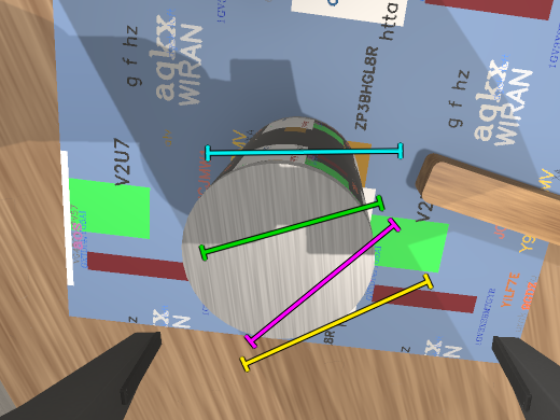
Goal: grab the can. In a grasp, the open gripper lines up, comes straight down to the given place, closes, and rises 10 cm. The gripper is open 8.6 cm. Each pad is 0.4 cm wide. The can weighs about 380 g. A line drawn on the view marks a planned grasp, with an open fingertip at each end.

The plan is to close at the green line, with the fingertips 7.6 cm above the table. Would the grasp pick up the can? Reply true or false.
true
